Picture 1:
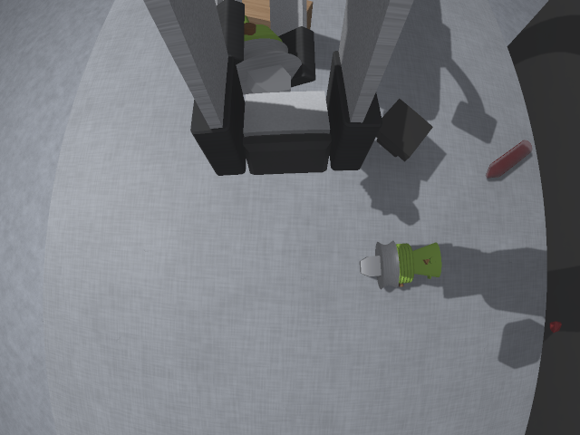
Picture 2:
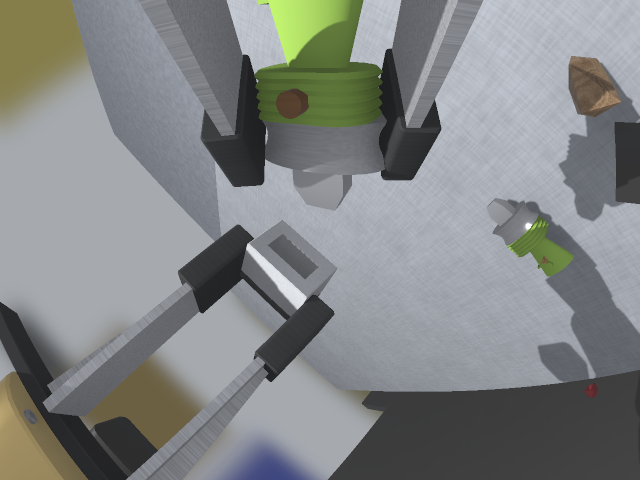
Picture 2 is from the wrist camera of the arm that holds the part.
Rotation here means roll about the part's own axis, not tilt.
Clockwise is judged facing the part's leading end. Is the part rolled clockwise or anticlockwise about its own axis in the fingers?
anticlockwise
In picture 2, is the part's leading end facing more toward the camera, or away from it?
away
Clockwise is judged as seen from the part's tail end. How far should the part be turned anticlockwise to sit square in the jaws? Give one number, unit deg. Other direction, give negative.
26.8
